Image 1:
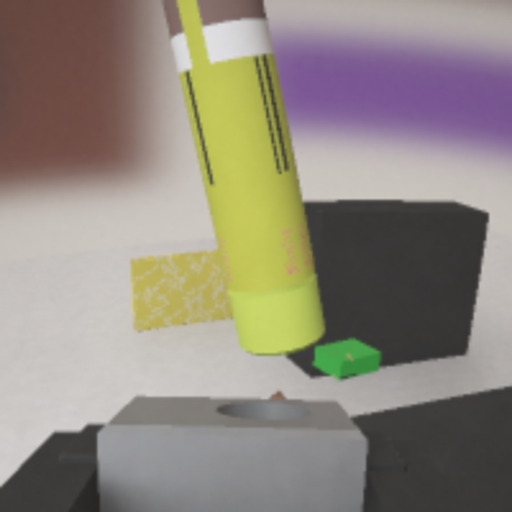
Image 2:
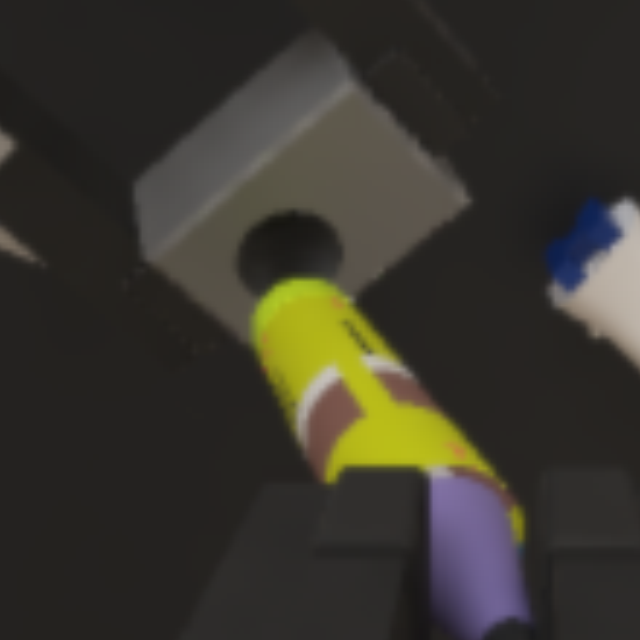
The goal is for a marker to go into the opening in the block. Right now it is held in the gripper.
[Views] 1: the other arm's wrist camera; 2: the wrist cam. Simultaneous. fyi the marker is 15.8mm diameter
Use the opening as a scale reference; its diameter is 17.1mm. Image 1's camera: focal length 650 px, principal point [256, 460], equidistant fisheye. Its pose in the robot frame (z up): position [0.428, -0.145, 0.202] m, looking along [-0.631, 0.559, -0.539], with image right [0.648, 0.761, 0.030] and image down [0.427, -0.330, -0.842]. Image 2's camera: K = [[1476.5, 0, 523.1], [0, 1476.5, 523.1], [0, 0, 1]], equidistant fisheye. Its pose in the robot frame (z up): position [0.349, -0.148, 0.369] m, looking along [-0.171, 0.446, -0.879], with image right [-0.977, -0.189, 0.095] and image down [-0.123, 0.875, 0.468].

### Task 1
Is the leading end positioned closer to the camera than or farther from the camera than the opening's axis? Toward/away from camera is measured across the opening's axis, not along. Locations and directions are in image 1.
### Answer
Farther
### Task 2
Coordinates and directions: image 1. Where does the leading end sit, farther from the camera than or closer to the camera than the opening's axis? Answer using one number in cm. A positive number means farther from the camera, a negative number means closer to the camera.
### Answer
+0.4
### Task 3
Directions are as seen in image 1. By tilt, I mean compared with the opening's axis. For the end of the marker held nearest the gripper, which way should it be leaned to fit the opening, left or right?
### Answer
right
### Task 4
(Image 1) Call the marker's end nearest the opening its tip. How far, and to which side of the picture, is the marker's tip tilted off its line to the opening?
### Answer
12° to the right
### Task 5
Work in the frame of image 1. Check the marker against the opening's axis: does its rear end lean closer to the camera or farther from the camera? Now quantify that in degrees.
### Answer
Closer, 17 degrees
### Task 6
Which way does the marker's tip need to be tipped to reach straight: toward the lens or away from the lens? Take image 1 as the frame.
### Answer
Toward the lens, by 17°.
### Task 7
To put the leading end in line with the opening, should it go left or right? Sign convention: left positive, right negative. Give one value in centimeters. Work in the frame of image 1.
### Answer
+0.3
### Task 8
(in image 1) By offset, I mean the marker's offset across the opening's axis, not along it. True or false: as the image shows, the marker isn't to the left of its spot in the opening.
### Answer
True
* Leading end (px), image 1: [282, 340]
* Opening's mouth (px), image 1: [263, 410]
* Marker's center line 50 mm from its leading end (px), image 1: [226, 65]
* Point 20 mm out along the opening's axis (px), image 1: [266, 298]
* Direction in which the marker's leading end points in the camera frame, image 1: [0.19, 0.84, 0.51]
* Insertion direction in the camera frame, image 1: [-0.03, 0.97, 0.26]
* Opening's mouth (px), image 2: [289, 258]
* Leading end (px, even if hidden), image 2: [302, 327]
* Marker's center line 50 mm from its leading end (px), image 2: [361, 418]
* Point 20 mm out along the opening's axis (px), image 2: [310, 327]
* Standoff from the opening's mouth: 1.2 cm
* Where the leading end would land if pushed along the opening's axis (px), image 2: [290, 285]
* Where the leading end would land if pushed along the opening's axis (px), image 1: [280, 407]
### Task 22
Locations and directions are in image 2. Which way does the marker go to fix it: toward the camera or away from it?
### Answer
Toward the camera, 5 mm.
